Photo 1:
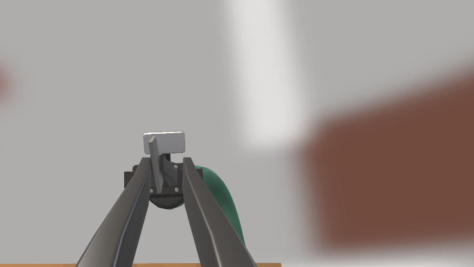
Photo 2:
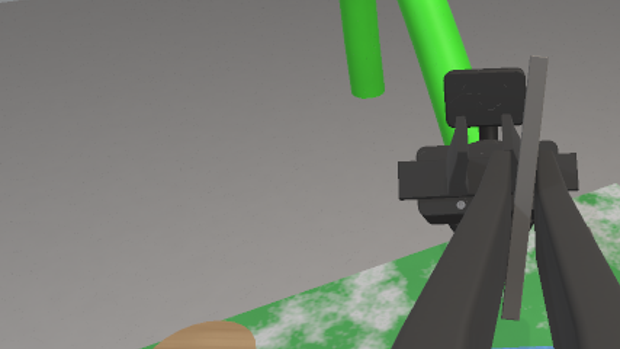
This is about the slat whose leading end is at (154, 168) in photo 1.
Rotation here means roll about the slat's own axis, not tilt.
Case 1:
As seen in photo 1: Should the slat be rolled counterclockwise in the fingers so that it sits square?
No

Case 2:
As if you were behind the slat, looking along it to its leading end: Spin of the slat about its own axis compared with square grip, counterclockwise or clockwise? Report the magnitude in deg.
Clockwise, 6°

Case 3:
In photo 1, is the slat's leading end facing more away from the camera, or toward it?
Toward
